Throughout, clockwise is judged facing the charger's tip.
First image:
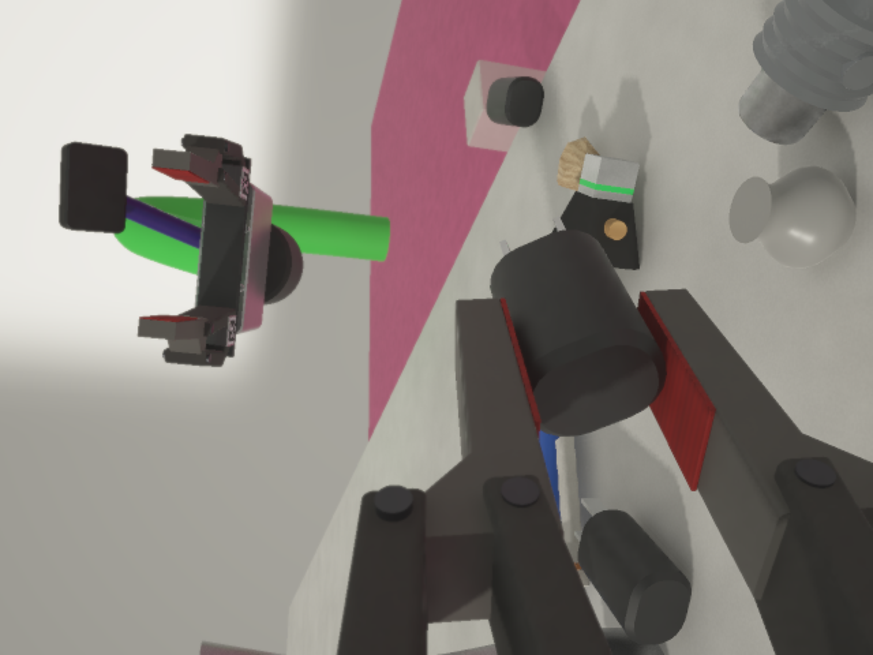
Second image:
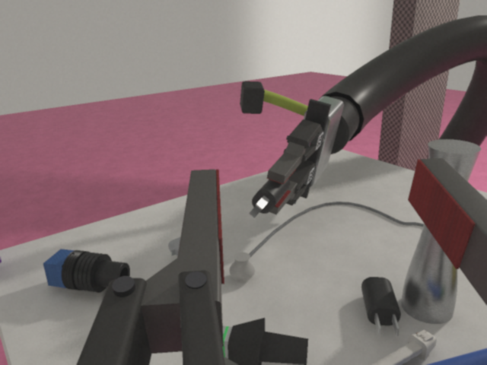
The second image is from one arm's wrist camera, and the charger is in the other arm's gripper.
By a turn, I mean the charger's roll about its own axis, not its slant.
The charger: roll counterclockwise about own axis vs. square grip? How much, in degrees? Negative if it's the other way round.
-24
